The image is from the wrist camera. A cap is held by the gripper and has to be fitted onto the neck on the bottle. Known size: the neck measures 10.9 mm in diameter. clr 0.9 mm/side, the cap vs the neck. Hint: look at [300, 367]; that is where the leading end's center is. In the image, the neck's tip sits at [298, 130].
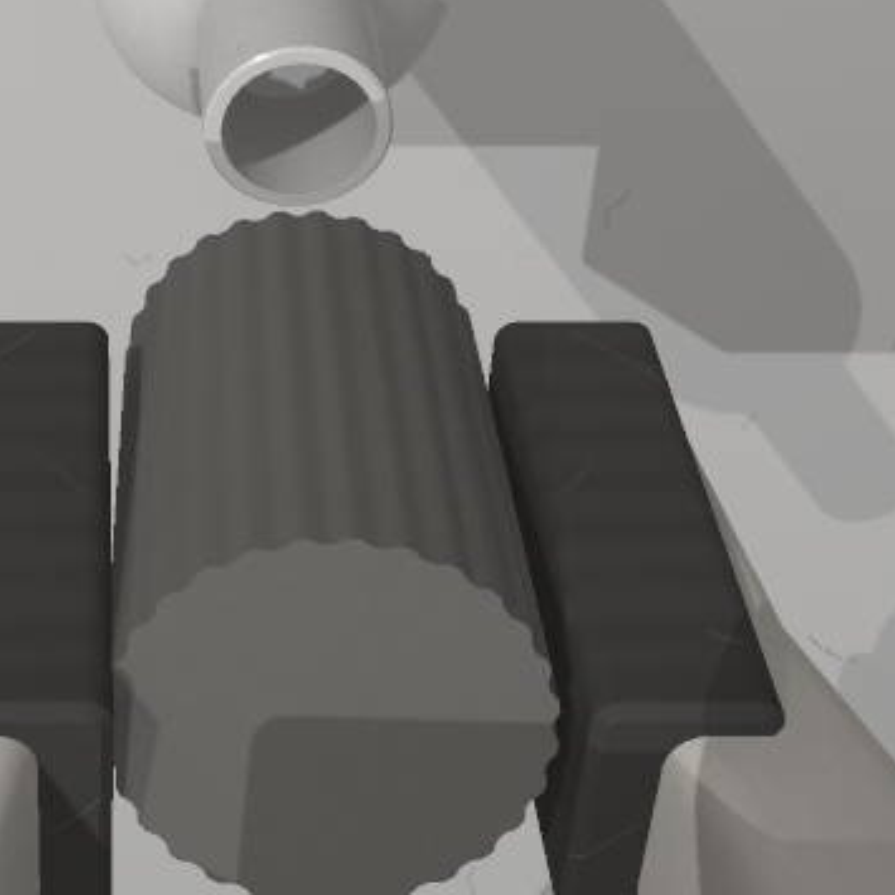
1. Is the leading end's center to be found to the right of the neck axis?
no

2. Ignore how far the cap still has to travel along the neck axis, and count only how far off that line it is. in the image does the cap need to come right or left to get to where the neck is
right

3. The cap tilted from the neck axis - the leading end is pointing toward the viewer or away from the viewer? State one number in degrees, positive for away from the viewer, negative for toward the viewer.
9.1

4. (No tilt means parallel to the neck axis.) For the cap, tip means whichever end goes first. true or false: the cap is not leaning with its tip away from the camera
false

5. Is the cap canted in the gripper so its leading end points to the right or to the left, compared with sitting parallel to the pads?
right

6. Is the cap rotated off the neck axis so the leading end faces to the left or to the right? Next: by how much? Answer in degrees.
right, 1.3°

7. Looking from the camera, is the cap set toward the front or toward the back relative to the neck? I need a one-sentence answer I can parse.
It is set toward the back.

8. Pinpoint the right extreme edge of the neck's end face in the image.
[393, 117]

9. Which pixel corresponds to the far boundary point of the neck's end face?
[309, 207]

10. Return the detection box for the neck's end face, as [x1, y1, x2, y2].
[204, 48, 393, 207]

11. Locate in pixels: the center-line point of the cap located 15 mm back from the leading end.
[313, 536]

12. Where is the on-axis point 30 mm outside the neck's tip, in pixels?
[352, 484]

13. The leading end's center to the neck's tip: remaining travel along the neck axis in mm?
17.6 mm

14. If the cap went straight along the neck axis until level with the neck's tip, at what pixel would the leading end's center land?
[275, 176]

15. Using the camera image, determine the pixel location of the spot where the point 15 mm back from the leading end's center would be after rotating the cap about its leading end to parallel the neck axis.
[327, 576]
